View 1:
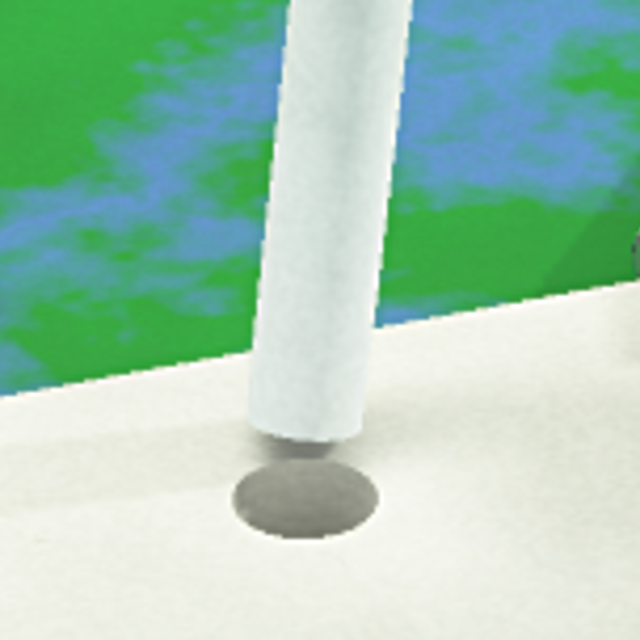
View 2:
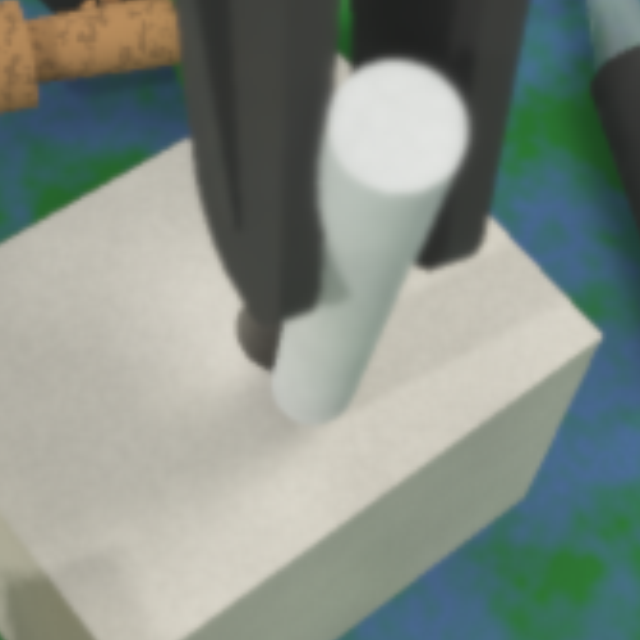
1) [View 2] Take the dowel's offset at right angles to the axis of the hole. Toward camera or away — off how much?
6.4 mm toward the camera.
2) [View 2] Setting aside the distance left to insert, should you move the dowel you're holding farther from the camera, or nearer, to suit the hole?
Farther
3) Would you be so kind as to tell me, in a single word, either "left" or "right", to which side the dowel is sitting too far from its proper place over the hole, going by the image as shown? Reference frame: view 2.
right
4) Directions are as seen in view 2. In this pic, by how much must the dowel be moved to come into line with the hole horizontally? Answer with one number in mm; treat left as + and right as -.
+3.8 mm
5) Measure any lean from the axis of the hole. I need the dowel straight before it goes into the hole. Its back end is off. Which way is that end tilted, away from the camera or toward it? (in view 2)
Toward the camera.
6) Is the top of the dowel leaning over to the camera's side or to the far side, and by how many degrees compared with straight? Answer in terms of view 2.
To the camera's side, 16 degrees.
